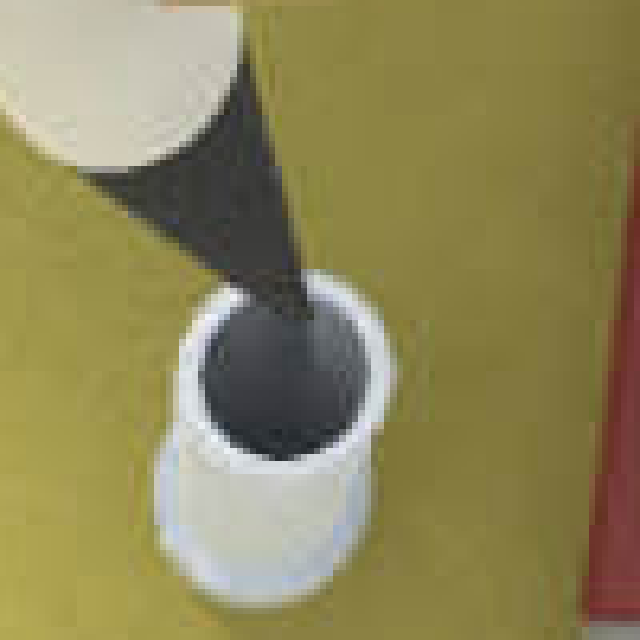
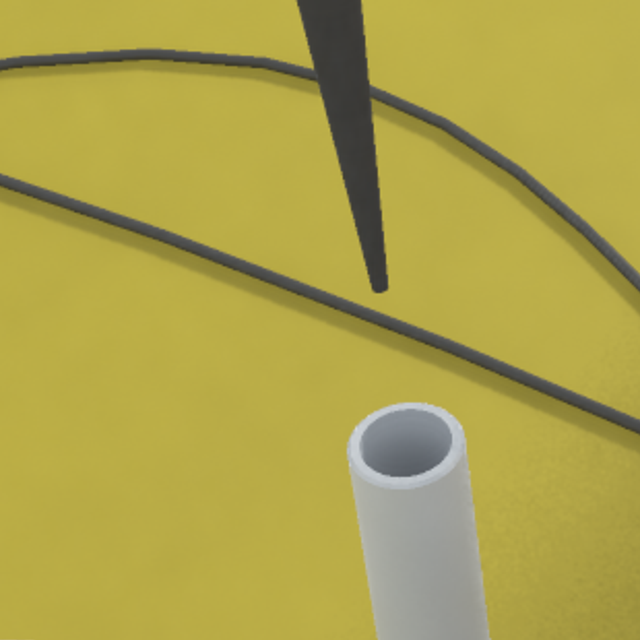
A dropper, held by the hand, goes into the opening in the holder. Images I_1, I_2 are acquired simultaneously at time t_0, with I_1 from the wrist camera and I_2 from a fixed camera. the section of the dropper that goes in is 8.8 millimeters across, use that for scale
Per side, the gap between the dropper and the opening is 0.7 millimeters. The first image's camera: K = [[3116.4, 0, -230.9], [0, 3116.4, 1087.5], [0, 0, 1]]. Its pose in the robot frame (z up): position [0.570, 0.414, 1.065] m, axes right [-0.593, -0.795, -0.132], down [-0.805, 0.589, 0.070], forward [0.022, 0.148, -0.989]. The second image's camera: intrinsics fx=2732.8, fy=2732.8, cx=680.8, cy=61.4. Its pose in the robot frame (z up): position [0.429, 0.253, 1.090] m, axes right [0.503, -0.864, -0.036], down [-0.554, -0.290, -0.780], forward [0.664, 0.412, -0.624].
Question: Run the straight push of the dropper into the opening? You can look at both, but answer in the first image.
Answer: Not yet. Tilt the dropper's tail end 9 degrees to the right, pivoting on its bottom. Then guide it straight in.
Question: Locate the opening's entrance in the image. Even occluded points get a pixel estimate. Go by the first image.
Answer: (284, 375)
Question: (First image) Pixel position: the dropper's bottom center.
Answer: (297, 313)
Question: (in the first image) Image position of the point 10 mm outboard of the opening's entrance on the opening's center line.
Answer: (289, 348)
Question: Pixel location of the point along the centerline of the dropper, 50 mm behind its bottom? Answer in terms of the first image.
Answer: (140, 79)
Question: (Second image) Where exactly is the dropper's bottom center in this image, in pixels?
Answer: (380, 288)
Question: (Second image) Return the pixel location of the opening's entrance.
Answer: (405, 442)
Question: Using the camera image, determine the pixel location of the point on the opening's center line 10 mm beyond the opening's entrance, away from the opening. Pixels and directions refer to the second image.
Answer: (396, 378)
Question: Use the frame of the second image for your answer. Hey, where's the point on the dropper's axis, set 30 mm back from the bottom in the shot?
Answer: (336, 41)
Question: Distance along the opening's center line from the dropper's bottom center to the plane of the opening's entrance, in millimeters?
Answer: 23 mm
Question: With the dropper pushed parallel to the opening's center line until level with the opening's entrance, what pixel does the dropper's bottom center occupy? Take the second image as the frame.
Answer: (402, 443)
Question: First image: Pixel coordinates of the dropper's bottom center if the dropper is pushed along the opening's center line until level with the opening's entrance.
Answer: (283, 381)
